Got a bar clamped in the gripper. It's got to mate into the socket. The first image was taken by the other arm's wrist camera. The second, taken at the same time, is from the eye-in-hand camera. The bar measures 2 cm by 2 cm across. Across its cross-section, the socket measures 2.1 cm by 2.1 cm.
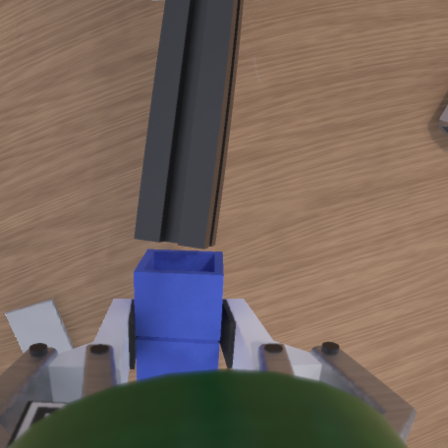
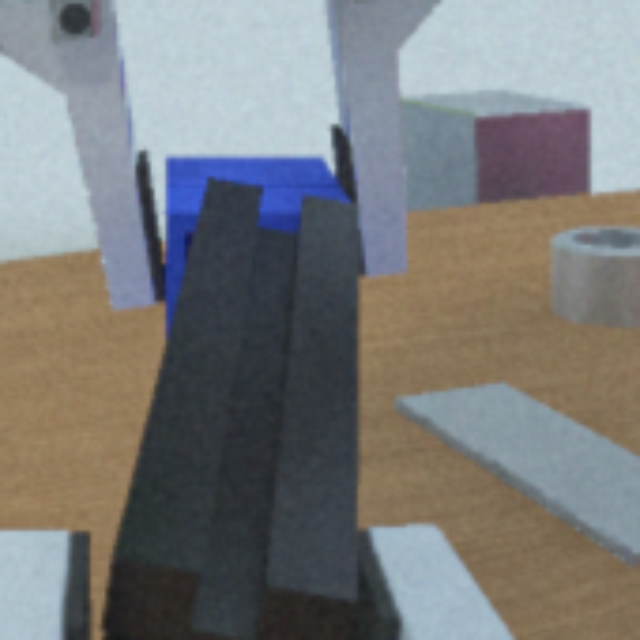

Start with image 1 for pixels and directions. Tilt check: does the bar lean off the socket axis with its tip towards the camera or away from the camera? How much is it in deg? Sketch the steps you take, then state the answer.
If it were straight, the bar would be seen about 76° from end-on
It's seen about 85° from end-on
Its back end leans 85 - 76 = 9° away from the camera, so its tip points towards the camera
Final answer: towards, 9°

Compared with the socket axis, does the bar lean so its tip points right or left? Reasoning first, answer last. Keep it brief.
Tip at [177, 242]
50 mm back along its center line: [197, 78]
If it were straight, that would be at [177, 71]
The difference has a component of 20.6 px right
At about 3.48 px/mm, that's 20.6 / 3.48 = 5.9 mm
Its back end leans asin(5.9 / 50) = 7° that way, so its tip points left
Final answer: left

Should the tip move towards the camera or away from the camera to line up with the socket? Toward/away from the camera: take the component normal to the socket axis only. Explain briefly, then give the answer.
Image 1: tip at [177, 242], socket at [181, 260]
Image 2: tip at [270, 259], socket at [260, 305]
Let g be the gap along the axis, d the offset away from image 1's camera, and s the offset to the right in image 1
s ≈ -1.6 mm
In image 1 it looks 5.5 mm out along the axis: 0.96 g + 0.28 d = 5.5
In image 2 it looks -5.7 mm out along the axis: 0.25 g + 0.96 d - 0.13 s = -5.7
Solving: g = 8.1 mm, d = -8.3 mm
Final answer: away

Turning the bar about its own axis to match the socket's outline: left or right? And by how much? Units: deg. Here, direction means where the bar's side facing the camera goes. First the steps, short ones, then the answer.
Across its tip, its midline runs from [145, 237] to [210, 247]
Matched to the socket, that would run from [143, 237] to [210, 246]
So it's rolled about 9° left
Final answer: right, 9°

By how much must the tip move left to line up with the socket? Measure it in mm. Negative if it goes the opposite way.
-1.6
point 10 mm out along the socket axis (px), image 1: [182, 230]
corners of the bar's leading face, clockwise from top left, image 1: [133, 238], [154, 236], [215, 245], [204, 249]
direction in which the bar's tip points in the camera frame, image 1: [-0.12, 0.97, 0.21]
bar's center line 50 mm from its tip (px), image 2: [247, 437]
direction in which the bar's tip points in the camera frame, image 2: [0.14, -0.50, 0.85]
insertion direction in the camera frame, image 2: [0.04, -0.35, 0.94]
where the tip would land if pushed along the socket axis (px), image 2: [267, 246]
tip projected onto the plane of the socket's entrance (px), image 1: [176, 268]

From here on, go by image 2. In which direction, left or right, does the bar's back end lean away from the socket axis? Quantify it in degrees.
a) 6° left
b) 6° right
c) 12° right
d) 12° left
a
